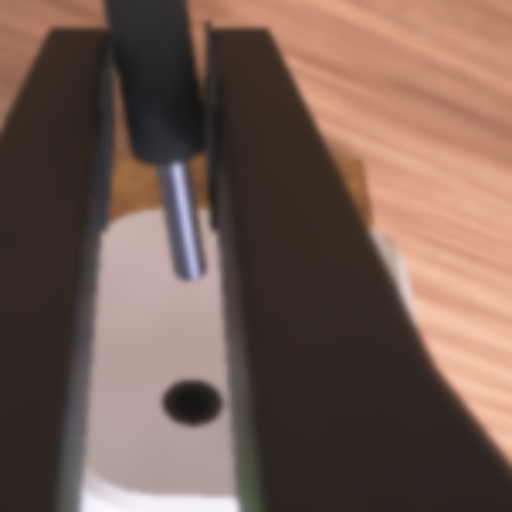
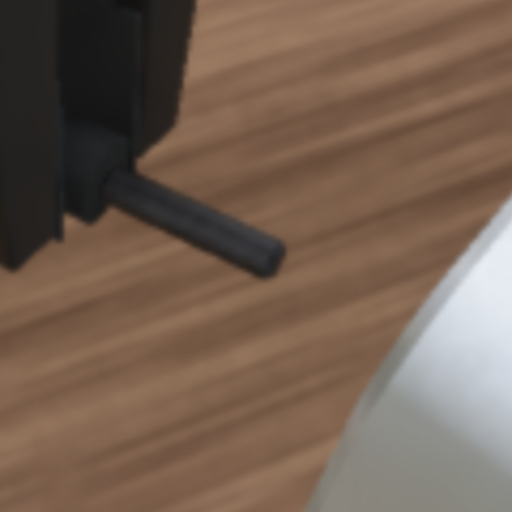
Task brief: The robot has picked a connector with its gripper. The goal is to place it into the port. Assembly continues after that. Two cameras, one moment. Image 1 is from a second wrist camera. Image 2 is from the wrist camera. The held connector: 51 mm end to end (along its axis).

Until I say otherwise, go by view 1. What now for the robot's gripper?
Swing the connector's rear end 9 degrees right and 6 degrees toward the camera, pivoting on its tip. Shift the connector 6.2 mm toward the camera. Then slide it straight in.
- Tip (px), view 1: (191, 274)
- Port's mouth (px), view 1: (192, 402)
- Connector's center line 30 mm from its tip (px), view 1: (153, 50)
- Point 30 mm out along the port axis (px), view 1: (195, 212)
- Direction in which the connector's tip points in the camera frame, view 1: [0.15, 0.87, 0.47]
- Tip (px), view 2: (278, 263)
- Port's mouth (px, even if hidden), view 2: (435, 324)
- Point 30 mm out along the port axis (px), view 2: (161, 128)
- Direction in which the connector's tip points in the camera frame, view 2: [0.84, 0.42, -0.34]
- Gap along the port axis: 15.3 mm
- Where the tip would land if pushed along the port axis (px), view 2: (415, 363)
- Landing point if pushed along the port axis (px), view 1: (189, 364)

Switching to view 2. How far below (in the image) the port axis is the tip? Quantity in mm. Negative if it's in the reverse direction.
+3.7

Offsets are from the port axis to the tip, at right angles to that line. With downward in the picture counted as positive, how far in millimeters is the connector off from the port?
+3.7 mm
